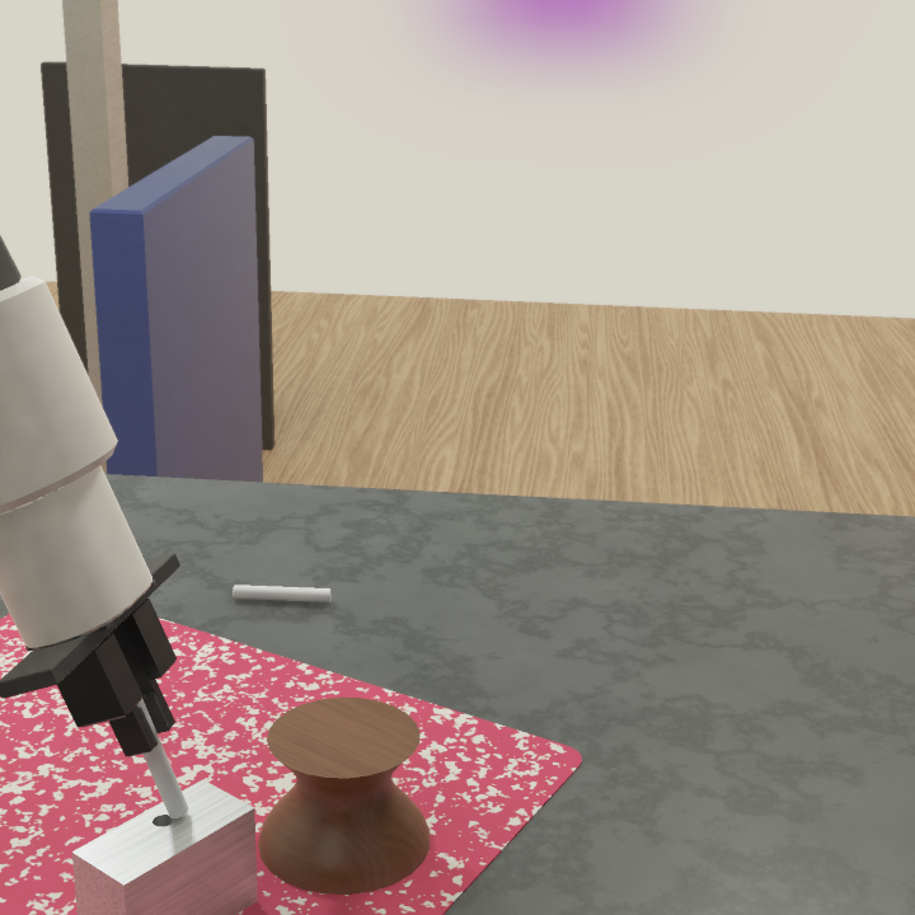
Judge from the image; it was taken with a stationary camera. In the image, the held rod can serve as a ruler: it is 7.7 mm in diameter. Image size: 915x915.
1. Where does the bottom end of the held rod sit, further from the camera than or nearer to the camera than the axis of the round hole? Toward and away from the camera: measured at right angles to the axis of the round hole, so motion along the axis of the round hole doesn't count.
further
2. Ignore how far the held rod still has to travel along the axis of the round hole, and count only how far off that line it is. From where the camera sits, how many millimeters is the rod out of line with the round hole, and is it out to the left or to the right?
6 mm, to the right
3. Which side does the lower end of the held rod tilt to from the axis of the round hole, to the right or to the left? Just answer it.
right
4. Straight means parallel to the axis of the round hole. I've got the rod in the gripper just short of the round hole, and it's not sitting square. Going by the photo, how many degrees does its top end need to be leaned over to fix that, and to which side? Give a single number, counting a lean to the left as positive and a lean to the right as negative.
-16°
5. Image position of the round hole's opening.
x=163, y=820
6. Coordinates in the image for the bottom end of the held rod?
x=179, y=812
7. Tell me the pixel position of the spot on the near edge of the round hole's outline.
x=163, y=826
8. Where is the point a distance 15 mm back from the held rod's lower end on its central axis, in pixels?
x=166, y=781
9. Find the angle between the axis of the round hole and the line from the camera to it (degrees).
56 degrees
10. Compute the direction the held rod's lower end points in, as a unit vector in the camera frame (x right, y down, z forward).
[0.25, 0.87, 0.42]
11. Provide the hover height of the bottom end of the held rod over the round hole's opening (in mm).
1 mm
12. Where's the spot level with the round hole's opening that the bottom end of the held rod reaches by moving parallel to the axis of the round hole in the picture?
x=179, y=814
